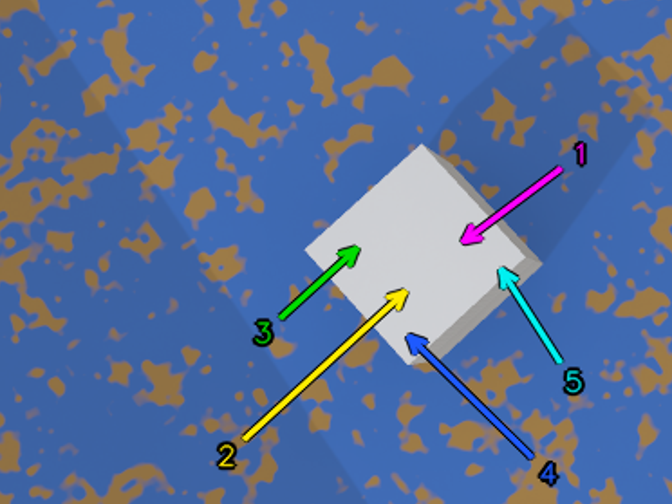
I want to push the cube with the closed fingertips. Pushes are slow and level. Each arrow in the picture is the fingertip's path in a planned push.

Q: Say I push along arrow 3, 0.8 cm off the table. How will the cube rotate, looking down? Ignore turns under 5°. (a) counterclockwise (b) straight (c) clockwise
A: c
